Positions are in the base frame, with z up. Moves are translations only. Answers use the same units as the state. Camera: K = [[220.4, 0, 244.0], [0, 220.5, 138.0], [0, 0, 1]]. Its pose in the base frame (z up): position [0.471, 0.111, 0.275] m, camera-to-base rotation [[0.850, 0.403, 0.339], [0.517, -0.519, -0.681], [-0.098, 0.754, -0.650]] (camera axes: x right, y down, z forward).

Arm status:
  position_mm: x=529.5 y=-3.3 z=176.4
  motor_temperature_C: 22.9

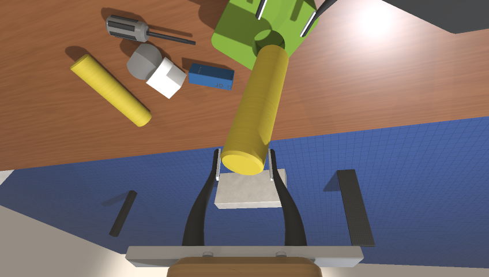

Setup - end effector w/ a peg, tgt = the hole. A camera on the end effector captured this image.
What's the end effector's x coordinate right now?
529.5 mm

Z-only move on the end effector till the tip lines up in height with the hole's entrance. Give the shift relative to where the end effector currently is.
x=0.0 y=0.0 z=-28.7
